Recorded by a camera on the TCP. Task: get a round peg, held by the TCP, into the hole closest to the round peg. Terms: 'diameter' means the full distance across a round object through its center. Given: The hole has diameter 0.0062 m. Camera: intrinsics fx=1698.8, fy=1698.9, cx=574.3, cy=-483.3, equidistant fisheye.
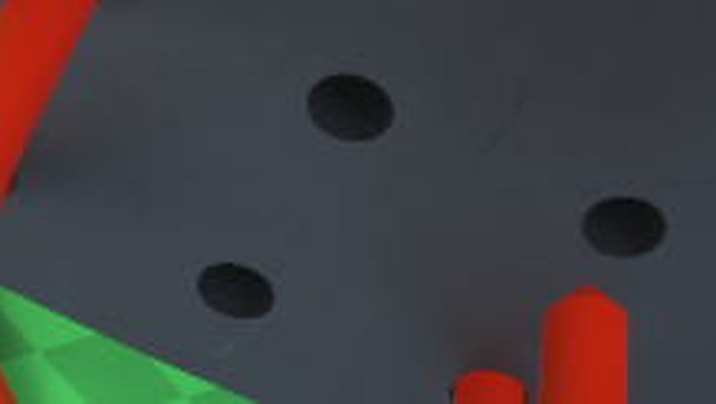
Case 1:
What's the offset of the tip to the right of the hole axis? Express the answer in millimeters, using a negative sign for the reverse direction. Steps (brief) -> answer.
Tip at [587, 290], hole at [623, 227]
Gap along the axis ≈ 9.7 mm
Pushed straight in, it lands at [592, 199]
Its miss has a component of 32.9 px to the left
Scale that way ≈ 13.78 px/mm
Offset = 32.9 / 13.78 = 2.4 mm
Answer: -2.4
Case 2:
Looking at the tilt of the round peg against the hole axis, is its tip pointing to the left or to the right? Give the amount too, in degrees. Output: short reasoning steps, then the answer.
Tip at [587, 290]
10 mm back along its center line: [581, 396]
If it were straight, that would be at [581, 396]
The difference has a component of 0.0 px to the left
At about 15.88 px/mm, that's 0.0 / 15.88 = 0.0 mm
Its back end leans asin(0.0 / 10) = 0° that way
Answer: 0°
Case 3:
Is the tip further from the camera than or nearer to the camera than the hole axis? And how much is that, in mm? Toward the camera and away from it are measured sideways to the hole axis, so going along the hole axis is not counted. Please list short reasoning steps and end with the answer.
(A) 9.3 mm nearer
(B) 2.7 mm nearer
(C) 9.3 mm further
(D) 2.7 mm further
Tip at [587, 290], hole at [623, 227]
Gap along the axis ≈ 9.7 mm
Pushed straight in, it lands at [592, 199]
Its miss has a component of 27.3 px nearer to the camera
Scale that way ≈ 10.01 px/mm
Offset = 27.3 / 10.01 = 2.7 mm
Answer: B
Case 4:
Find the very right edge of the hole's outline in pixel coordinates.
[666, 228]
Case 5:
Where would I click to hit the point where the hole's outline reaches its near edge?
[625, 196]
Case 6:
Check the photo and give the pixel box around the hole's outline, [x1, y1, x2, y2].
[581, 196, 666, 257]
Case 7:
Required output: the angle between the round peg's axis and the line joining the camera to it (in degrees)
44
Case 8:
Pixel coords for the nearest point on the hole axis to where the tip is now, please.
[621, 318]
